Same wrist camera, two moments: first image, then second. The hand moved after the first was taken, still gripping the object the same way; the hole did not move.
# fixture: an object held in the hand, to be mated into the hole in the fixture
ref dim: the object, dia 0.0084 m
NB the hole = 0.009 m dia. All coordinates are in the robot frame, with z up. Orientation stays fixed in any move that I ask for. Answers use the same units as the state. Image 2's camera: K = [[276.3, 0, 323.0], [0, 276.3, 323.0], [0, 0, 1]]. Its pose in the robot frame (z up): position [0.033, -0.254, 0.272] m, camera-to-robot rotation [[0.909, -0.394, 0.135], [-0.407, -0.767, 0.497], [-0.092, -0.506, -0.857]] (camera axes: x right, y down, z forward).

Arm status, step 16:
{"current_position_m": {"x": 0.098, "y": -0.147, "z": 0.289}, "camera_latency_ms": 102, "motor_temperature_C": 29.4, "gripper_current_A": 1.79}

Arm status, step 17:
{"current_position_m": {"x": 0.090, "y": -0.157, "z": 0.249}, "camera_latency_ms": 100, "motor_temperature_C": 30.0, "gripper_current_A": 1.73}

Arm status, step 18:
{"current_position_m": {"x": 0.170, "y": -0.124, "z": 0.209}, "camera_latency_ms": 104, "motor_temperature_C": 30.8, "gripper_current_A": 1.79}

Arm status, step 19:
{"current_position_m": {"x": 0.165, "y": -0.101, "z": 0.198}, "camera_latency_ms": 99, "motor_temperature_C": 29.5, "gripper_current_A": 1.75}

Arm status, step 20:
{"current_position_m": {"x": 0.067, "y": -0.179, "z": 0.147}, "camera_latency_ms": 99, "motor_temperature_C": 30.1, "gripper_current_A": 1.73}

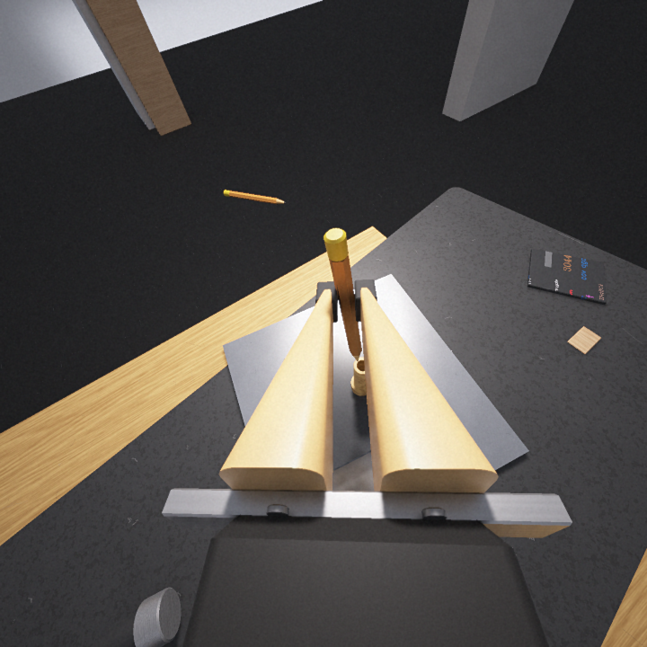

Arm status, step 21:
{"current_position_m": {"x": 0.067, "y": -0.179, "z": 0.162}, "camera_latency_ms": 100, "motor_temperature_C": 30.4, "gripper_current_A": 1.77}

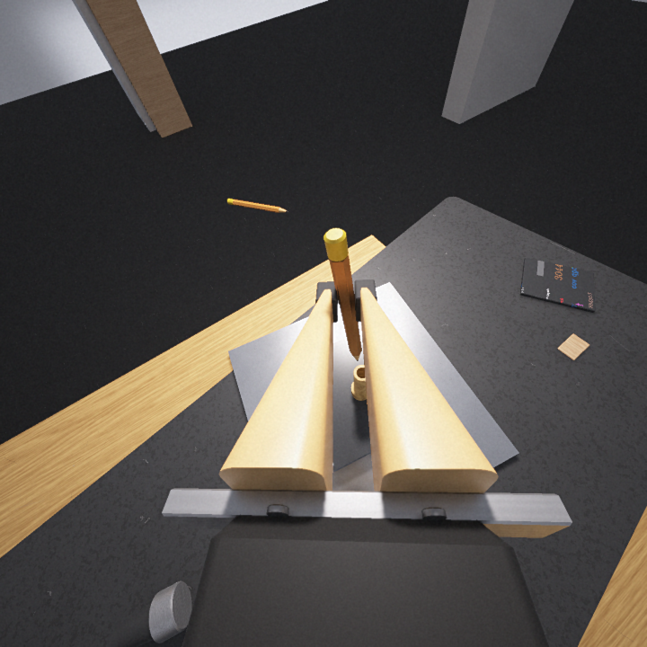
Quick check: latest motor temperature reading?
30.4 C
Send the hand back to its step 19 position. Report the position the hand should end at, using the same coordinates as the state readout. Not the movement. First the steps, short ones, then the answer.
Now at {"x": 0.067, "y": -0.179, "z": 0.162}
Move by {"x": 0.098, "y": 0.078, "z": 0.036}
x: 0.067 + 0.098 = 0.165
y: -0.179 + 0.078 = -0.101
z: 0.162 + 0.036 = 0.198
Final answer: {"x": 0.165, "y": -0.101, "z": 0.198}
